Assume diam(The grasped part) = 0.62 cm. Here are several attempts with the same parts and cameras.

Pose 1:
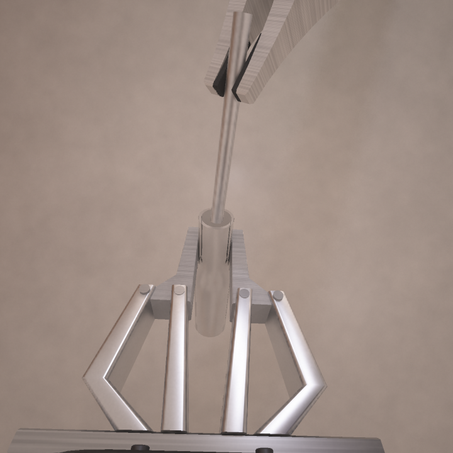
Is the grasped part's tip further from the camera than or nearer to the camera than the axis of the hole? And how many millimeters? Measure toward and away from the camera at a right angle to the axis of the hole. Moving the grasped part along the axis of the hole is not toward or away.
5.3 mm nearer
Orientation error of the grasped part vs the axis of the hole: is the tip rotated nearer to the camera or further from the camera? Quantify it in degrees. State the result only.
4° nearer
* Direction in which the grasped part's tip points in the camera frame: [-0.13, 0.81, 0.57]

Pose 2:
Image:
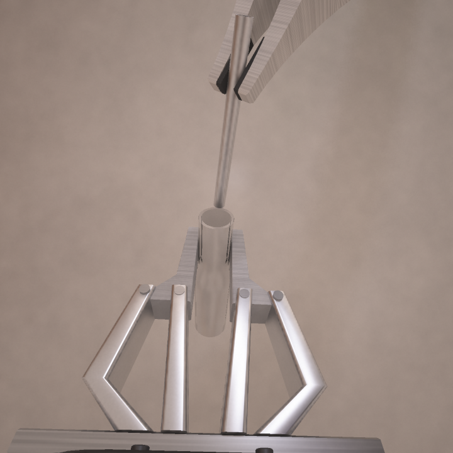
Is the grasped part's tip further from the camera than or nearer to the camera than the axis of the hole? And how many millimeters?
9.3 mm further
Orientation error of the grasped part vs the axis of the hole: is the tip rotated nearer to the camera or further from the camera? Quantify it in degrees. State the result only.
3° further
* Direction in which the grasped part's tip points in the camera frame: [-0.13, 0.73, 0.67]

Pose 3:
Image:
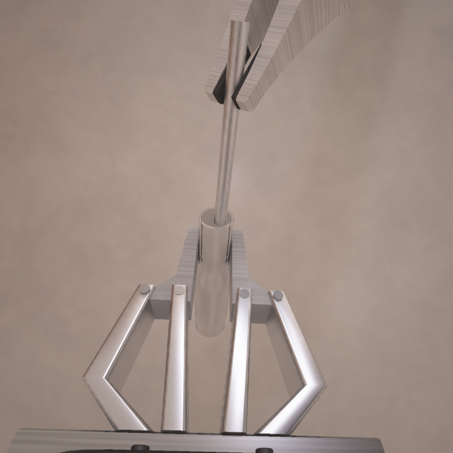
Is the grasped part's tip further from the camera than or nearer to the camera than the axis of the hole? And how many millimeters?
3.9 mm nearer
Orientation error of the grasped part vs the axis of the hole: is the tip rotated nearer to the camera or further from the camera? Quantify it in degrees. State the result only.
2° nearer
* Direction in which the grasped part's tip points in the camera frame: [-0.10, 0.79, 0.60]

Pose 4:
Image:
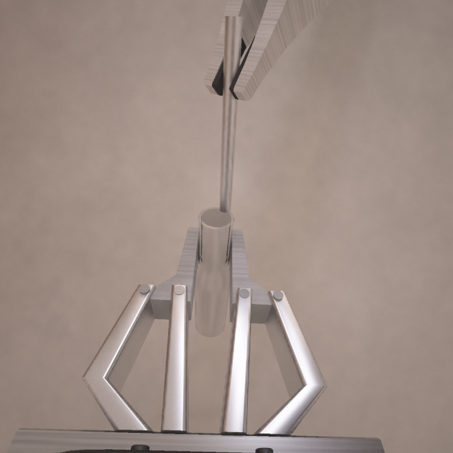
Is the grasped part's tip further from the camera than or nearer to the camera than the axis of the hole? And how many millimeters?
6.3 mm further
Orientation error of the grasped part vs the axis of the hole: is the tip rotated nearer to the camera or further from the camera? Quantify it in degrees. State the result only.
1° nearer
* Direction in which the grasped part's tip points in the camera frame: [-0.04, 0.78, 0.62]

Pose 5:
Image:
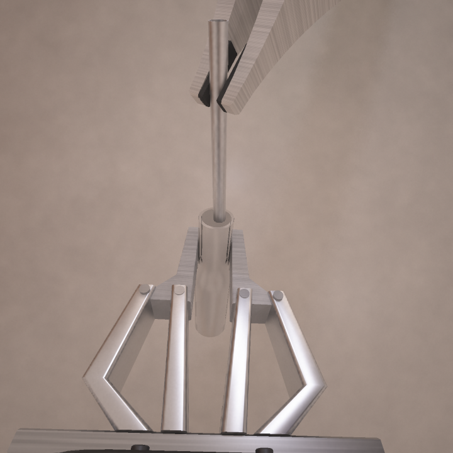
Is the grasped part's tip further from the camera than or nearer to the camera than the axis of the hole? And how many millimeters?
1.2 mm nearer
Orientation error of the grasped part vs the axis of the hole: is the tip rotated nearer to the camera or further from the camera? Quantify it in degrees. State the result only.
4° further
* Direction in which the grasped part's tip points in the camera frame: [-0.01, 0.73, 0.69]

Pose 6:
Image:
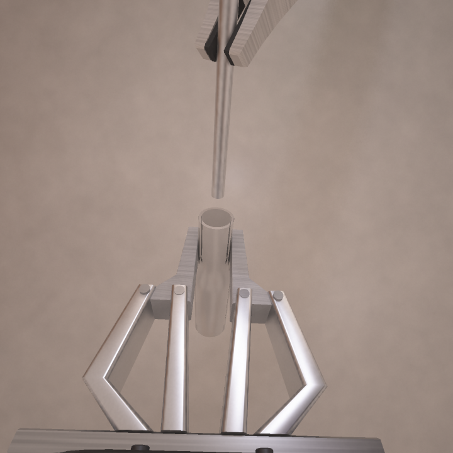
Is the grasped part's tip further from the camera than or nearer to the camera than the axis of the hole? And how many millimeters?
0.0 mm
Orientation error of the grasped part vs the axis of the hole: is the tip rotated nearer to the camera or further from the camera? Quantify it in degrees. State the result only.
0°
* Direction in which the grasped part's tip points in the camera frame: [-0.07, 0.77, 0.63]

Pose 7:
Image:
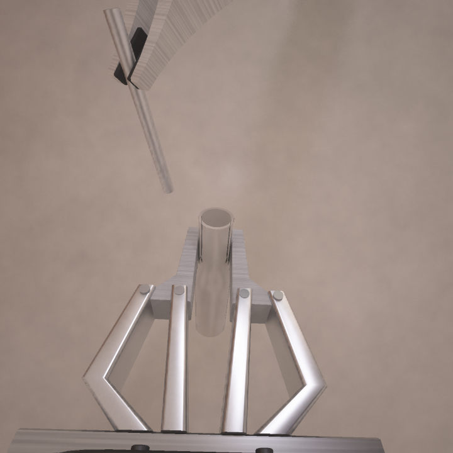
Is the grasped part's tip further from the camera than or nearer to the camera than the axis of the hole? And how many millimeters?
23.5 mm further
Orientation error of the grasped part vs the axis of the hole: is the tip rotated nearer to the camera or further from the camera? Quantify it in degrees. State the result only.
2° further
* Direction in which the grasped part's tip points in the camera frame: [0.11, 0.73, 0.68]

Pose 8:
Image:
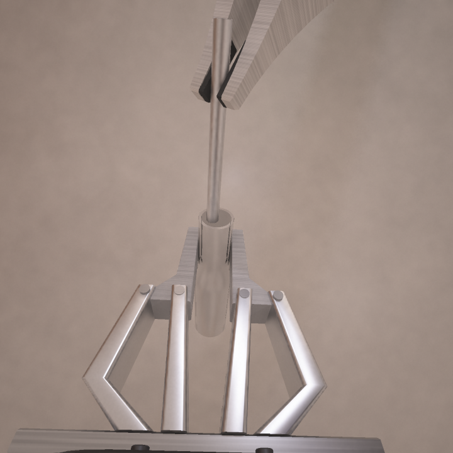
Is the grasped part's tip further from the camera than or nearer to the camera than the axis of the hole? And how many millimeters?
2.2 mm nearer
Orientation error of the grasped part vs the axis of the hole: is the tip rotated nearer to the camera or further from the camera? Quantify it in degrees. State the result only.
0°
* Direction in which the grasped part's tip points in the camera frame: [-0.08, 0.77, 0.63]
